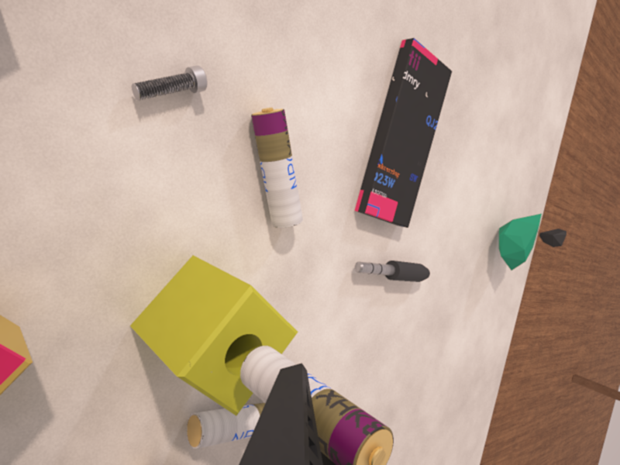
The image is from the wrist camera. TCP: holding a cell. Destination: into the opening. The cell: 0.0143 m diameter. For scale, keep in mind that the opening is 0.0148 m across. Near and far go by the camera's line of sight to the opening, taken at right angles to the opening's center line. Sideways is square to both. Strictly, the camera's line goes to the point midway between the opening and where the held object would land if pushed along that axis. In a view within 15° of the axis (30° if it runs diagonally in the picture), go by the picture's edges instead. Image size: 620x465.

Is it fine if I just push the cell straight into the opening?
Yes. It's lined up and straight, so push it straight in.
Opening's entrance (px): (244, 354)
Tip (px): (259, 366)
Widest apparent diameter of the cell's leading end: 46 px
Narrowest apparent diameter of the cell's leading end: 32 px
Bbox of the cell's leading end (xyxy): [239, 345, 277, 387]
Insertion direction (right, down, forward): [-0.63, -0.18, 0.75]
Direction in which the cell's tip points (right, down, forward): [-0.64, -0.19, 0.75]
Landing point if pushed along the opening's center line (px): (243, 355)
